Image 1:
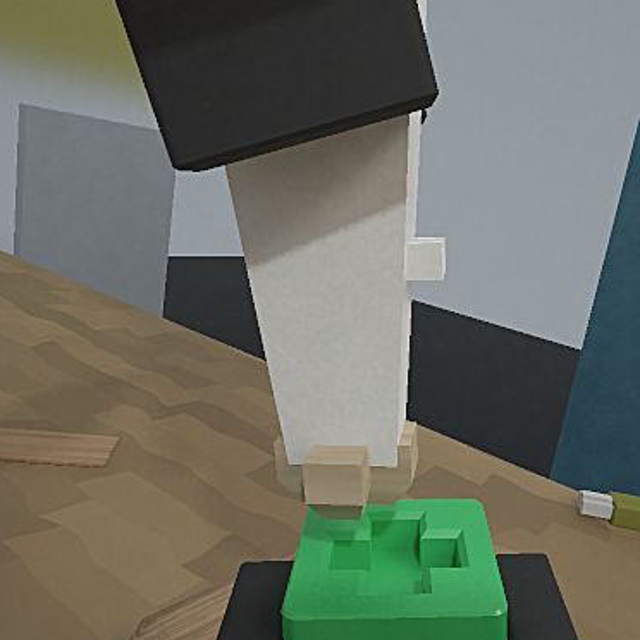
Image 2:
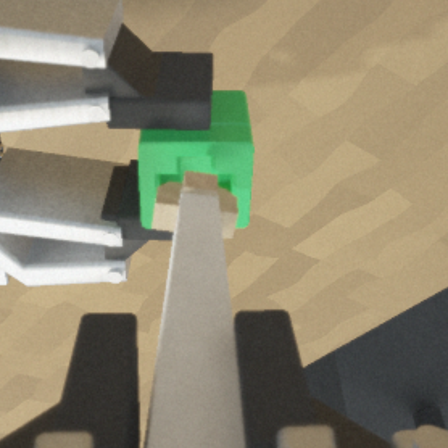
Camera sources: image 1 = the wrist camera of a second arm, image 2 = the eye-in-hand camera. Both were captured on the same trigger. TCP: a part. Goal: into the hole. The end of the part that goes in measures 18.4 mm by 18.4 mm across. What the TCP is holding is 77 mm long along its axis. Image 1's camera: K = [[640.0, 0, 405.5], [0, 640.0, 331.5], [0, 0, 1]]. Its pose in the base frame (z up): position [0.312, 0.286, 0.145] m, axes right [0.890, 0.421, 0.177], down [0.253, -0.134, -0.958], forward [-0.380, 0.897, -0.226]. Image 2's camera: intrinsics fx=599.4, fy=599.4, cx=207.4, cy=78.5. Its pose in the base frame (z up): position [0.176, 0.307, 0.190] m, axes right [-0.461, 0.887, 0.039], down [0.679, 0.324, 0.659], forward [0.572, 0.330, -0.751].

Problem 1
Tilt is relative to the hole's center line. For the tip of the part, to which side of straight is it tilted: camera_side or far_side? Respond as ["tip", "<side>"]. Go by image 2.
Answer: ["tip", "far_side"]

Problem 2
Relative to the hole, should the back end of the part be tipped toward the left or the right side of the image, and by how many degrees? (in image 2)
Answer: Toward the right side, 2 degrees

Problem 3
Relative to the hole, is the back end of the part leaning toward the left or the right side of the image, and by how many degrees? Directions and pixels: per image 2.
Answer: Toward the left side, 2 degrees

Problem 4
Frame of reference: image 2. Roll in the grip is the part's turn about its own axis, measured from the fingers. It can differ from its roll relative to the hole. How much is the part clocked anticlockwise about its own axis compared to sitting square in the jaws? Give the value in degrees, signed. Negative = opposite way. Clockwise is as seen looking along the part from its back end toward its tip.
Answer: -8

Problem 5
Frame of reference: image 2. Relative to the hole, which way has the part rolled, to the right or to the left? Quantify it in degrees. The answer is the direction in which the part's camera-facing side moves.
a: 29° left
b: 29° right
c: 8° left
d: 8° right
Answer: d

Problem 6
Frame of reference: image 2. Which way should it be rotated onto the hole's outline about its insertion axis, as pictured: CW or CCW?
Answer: CCW

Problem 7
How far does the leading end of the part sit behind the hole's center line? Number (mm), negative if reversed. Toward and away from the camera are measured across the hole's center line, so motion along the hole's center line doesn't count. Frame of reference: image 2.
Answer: -6.0

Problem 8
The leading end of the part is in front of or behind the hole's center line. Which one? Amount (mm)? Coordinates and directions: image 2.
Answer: 6.0 mm in front
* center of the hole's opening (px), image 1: x=394, y=548
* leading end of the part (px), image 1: x=351, y=494
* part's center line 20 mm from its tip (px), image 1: x=341, y=360
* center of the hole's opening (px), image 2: x=195, y=188
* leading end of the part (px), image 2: x=195, y=193
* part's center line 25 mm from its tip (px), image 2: x=192, y=274
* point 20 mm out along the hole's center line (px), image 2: x=196, y=246
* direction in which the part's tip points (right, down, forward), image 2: [0.00, -0.48, 0.88]
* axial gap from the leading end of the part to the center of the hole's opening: 8.9 mm
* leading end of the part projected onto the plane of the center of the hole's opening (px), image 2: x=195, y=169
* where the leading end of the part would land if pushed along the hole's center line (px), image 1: x=353, y=549

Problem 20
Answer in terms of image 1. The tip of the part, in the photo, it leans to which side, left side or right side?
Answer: right

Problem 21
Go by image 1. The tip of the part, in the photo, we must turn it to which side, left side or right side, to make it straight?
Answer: left
